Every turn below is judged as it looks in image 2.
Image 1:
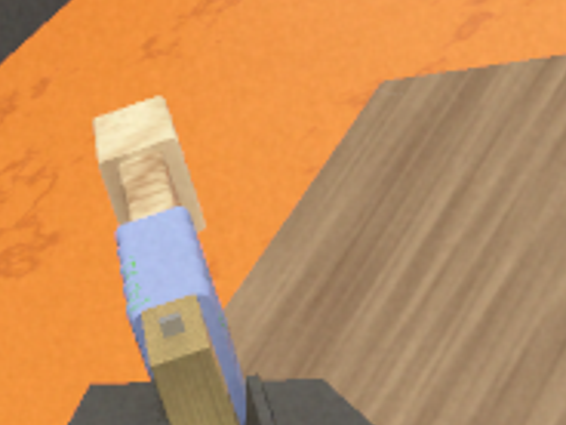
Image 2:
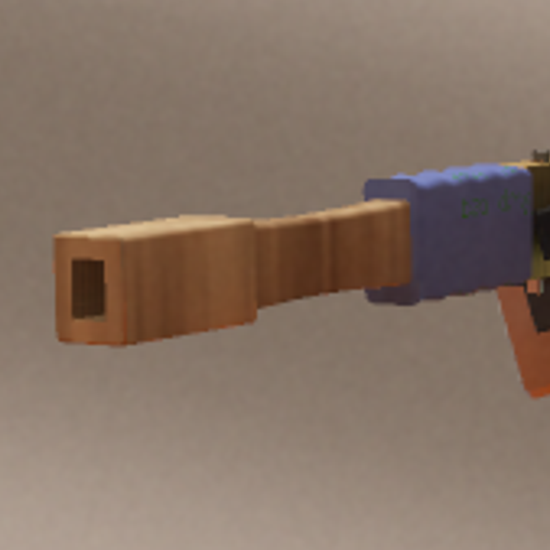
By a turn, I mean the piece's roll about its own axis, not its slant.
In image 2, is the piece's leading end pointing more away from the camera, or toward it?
Toward
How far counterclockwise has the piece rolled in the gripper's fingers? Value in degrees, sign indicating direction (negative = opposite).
-18
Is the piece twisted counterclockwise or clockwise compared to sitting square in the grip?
Clockwise
